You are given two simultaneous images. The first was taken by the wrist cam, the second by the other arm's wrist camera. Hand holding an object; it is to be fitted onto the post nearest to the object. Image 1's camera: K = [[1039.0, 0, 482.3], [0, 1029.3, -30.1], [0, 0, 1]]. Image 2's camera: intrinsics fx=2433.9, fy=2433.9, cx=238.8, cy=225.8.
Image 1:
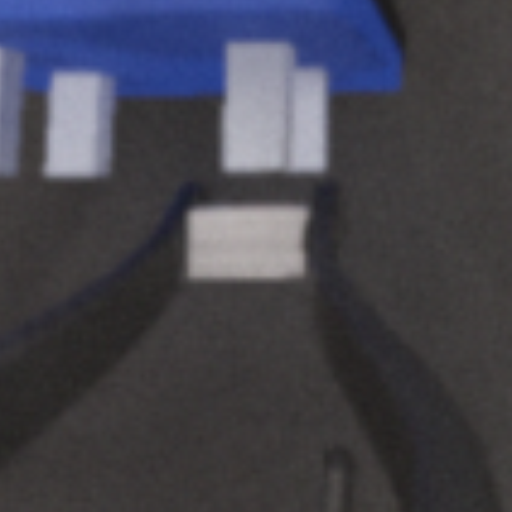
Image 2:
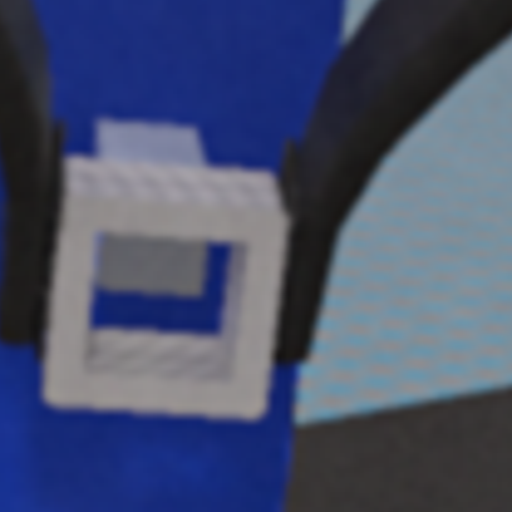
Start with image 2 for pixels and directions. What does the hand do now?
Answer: It's lined up and straight, so push it straight on.
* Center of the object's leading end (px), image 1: (258, 207)
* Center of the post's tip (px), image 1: (259, 168)
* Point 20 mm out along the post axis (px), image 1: (256, 291)
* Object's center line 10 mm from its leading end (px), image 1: (257, 268)
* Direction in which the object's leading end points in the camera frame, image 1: [-0.02, -0.98, 0.19]
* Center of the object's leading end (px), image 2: (157, 265)
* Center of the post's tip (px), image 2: (153, 241)
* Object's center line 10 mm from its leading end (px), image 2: (164, 306)
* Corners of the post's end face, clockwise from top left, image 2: (105, 187), (212, 195), (201, 295), (95, 288)
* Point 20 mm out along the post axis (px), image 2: (167, 322)
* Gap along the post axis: 6.4 mm
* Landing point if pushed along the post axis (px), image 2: (153, 241)
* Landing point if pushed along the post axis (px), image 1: (259, 168)
